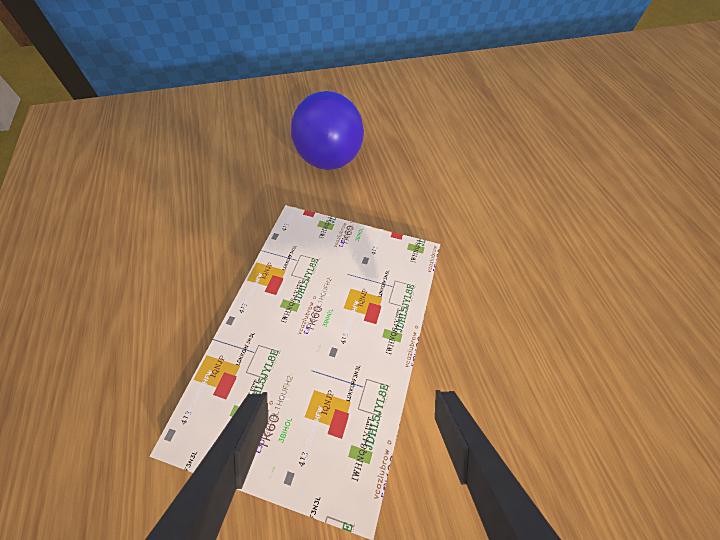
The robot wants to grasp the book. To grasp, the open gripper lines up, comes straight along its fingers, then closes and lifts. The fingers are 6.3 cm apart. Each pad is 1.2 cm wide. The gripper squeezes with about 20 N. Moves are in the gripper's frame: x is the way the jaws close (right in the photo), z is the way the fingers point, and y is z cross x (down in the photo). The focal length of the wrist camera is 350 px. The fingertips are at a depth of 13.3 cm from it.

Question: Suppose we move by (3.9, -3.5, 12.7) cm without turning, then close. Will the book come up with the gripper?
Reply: No

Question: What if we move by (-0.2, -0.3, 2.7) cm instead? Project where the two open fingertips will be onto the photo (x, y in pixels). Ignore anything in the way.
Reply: (277, 366) and (416, 365)

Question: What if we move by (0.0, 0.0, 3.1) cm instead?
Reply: (283, 370) and (419, 368)

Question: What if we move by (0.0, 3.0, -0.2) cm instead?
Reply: (270, 481) and (433, 478)

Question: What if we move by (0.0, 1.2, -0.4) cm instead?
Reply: (267, 443) and (436, 440)

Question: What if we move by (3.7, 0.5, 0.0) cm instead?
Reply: (365, 416) and (529, 413)

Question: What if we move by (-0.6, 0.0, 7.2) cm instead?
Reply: (286, 338) and (394, 337)
